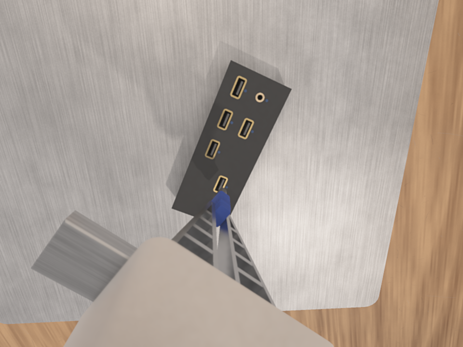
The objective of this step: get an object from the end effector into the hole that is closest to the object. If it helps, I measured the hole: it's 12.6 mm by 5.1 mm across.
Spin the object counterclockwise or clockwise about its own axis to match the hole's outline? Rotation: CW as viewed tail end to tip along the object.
Counterclockwise
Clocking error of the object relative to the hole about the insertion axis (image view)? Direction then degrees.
CW 16.1 deg
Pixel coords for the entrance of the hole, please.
[220, 184]
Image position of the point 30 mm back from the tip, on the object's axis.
[219, 212]
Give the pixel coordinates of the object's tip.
[219, 194]
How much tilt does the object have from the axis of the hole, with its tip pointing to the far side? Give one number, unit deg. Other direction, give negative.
+1.5
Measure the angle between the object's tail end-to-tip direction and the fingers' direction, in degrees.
1.7°
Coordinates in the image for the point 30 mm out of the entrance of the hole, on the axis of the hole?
[220, 201]
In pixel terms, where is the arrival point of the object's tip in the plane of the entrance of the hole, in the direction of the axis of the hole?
[219, 185]
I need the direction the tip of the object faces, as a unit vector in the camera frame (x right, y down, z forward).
[-0.05, -0.31, 0.95]
